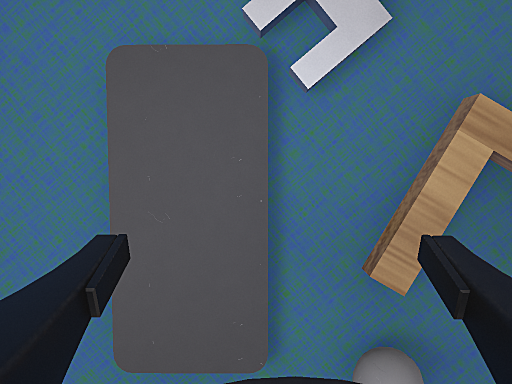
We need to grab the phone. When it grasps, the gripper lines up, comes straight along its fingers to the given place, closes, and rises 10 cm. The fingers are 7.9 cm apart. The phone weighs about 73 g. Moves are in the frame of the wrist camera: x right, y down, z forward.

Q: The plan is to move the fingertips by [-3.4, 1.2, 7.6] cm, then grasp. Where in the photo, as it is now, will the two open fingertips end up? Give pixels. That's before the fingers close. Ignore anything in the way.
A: [104, 251] and [278, 252]

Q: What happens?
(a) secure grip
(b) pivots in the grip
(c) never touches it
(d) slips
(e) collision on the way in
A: a
